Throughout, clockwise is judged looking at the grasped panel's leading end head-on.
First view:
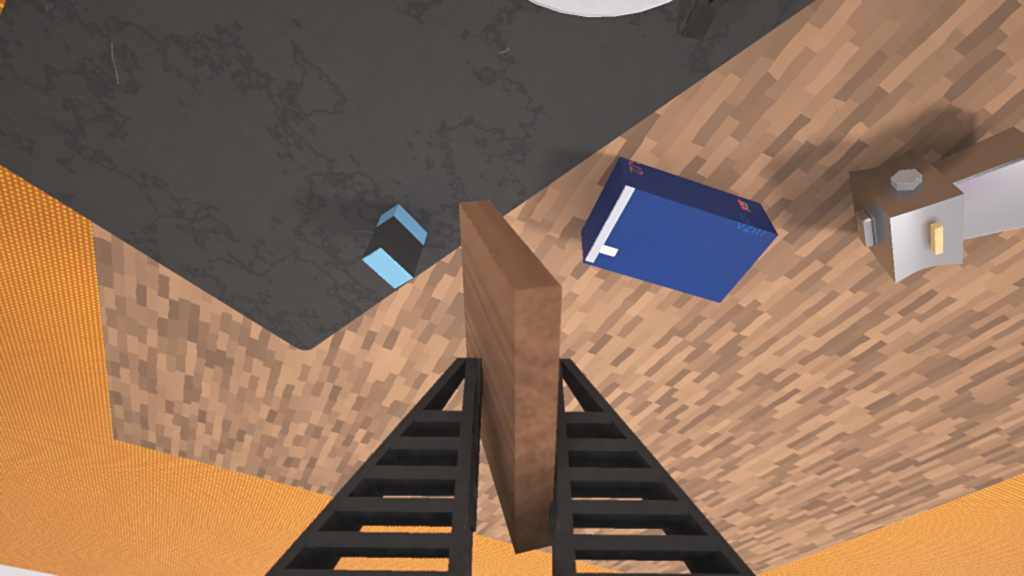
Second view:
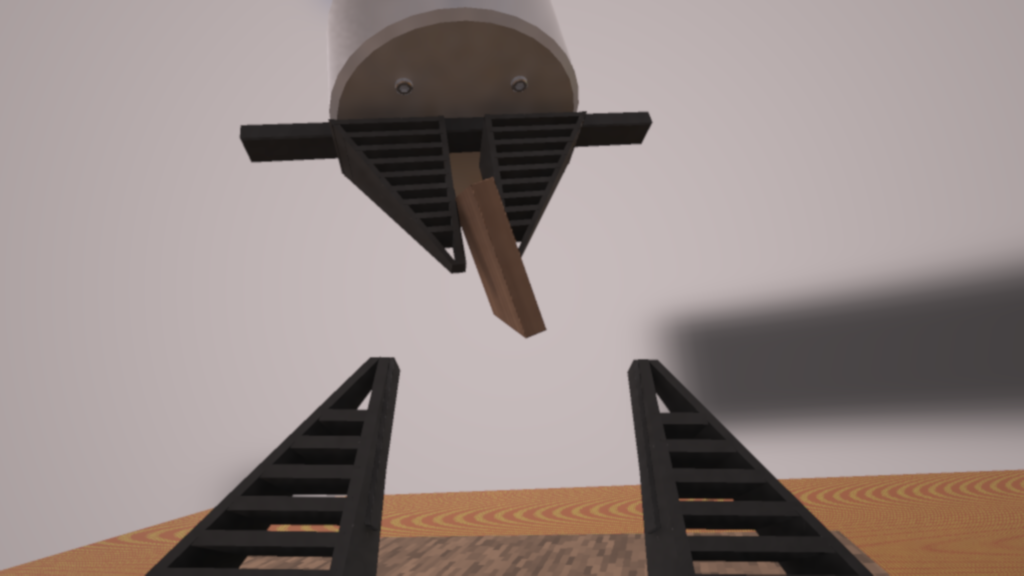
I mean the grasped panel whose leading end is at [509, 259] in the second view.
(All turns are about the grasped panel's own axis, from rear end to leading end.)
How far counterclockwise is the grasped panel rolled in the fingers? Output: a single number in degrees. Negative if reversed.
15

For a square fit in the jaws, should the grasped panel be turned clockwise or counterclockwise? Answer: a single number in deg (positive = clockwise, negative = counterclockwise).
15
